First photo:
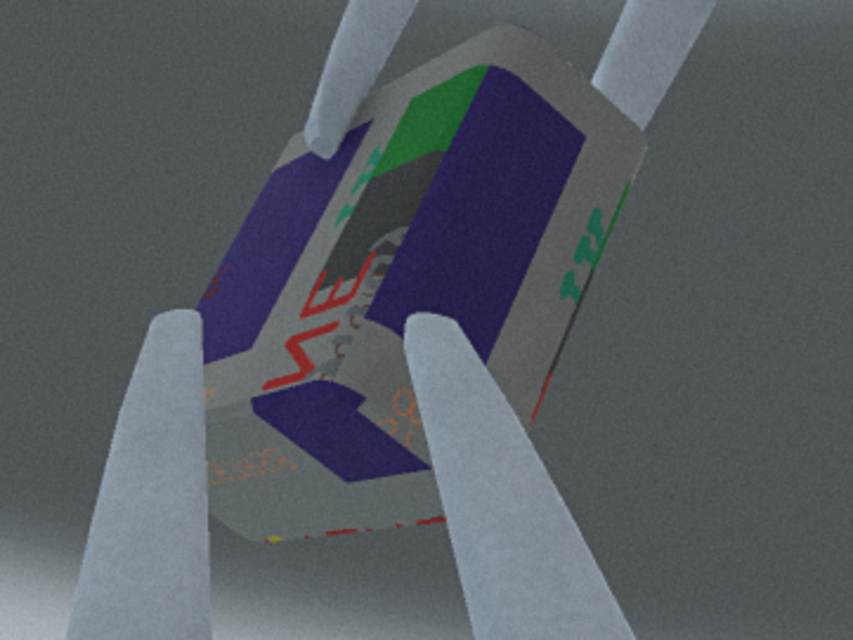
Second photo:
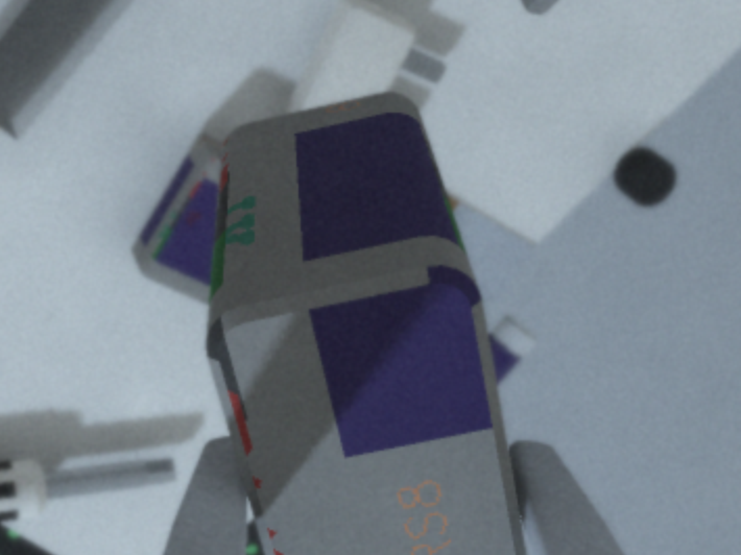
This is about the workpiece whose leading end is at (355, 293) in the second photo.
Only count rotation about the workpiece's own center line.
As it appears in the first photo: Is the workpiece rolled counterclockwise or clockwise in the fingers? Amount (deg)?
clockwise, 14°
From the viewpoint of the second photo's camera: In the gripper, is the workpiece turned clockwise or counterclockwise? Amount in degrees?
counterclockwise, 14°
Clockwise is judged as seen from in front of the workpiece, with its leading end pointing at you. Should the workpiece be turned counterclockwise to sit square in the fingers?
yes
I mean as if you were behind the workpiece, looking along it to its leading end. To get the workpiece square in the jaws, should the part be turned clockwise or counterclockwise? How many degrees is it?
clockwise, 14°
